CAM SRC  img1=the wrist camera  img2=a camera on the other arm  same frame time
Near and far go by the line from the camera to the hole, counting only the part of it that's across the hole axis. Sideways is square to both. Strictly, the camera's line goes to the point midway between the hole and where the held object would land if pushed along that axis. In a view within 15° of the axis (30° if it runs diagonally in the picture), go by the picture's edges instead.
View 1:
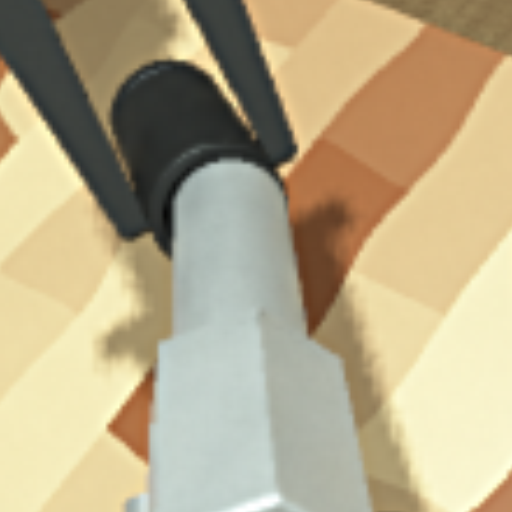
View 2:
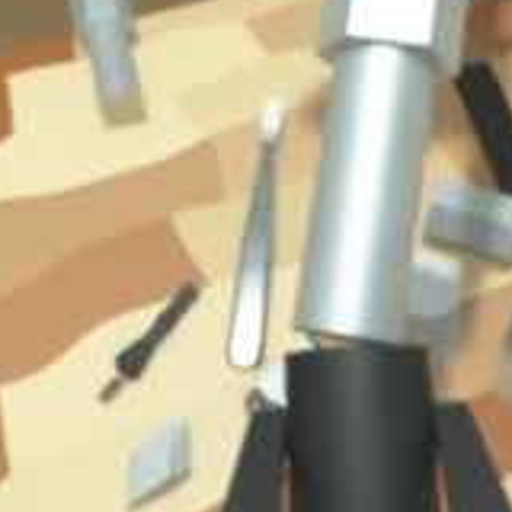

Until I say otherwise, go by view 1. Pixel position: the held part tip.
x=230, y=211
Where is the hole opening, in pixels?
x=219, y=210
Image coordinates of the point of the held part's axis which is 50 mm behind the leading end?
x=241, y=357
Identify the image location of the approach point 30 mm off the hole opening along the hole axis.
x=255, y=277
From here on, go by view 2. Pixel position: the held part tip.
x=345, y=338
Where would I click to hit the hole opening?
x=355, y=350
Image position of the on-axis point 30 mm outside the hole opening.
x=347, y=202
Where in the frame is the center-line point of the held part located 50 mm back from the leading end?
x=379, y=104
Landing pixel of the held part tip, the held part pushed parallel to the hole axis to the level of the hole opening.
x=346, y=351
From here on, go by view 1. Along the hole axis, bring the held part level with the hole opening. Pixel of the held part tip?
x=227, y=206
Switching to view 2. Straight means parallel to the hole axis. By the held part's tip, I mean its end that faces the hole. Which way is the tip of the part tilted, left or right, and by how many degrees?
Left, 12 degrees
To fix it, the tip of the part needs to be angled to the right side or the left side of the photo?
It needs to be angled to the right side.
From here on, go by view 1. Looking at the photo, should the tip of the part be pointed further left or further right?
It should be pointed further left.
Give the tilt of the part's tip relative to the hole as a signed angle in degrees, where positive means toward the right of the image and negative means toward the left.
+12°
